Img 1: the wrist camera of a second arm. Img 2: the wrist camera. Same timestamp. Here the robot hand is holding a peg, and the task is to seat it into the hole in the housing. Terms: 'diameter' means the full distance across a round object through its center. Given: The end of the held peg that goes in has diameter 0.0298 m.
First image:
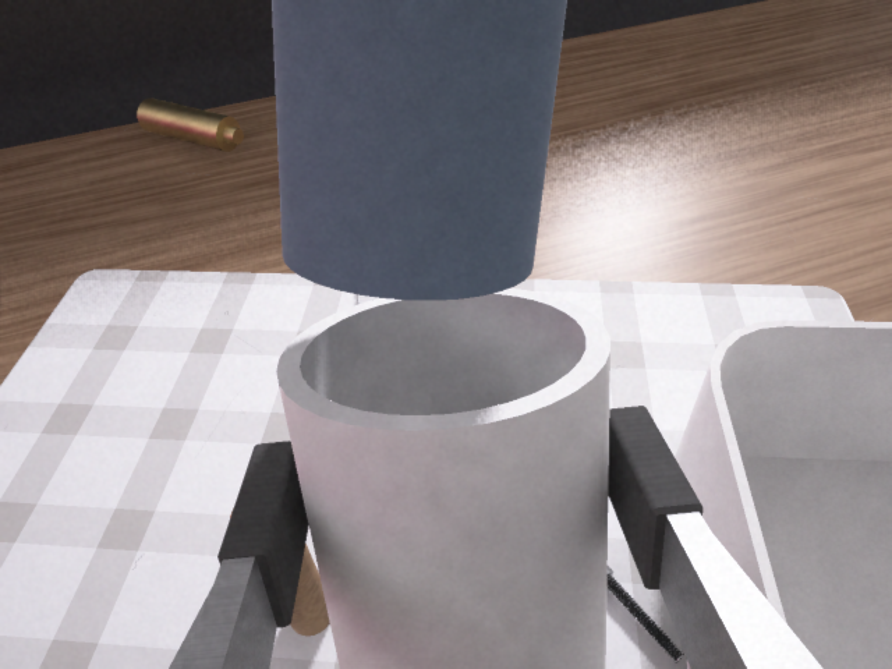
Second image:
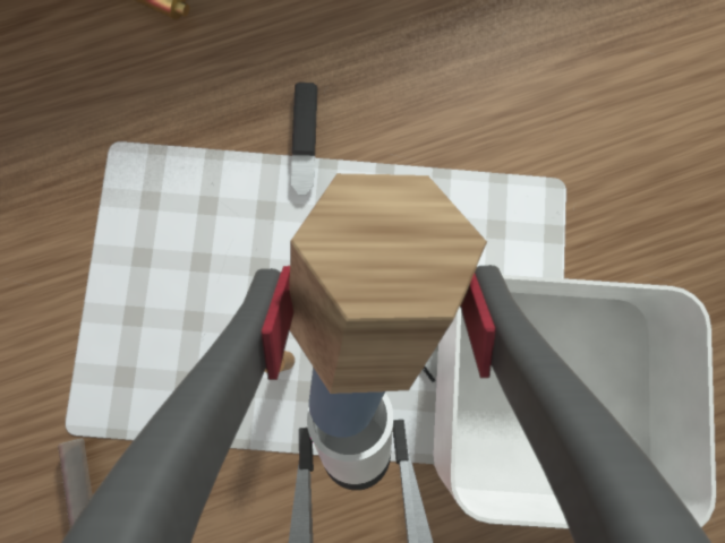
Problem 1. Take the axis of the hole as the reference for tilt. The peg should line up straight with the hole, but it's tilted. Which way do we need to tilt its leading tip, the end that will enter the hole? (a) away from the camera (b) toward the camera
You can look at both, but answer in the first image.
b
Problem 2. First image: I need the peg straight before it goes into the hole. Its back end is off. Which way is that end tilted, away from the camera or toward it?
Toward the camera.
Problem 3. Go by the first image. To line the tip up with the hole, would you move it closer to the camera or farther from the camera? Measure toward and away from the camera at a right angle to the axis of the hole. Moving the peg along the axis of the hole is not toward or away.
closer
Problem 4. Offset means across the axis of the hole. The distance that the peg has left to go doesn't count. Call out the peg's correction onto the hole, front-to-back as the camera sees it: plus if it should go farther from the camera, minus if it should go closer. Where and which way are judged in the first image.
-3.0 mm
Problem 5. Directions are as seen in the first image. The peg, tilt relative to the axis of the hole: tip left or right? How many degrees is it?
left, 8.6°
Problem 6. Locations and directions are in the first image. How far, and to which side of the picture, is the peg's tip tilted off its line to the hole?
8.6° to the left
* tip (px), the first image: x=409, y=254
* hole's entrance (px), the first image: x=442, y=342
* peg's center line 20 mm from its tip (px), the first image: x=417, y=76
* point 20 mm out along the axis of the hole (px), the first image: x=426, y=178
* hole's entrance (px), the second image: x=349, y=416
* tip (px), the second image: x=341, y=403
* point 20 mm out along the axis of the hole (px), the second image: x=347, y=403
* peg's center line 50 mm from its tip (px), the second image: x=353, y=364
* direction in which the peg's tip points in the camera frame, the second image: [-0.12, 0.50, 0.85]
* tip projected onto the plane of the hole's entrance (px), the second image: x=343, y=410
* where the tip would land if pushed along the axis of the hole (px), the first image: x=418, y=335
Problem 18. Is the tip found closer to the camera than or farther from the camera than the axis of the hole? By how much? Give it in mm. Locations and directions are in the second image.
farther, 3.3 mm
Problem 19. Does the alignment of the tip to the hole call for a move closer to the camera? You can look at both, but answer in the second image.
yes
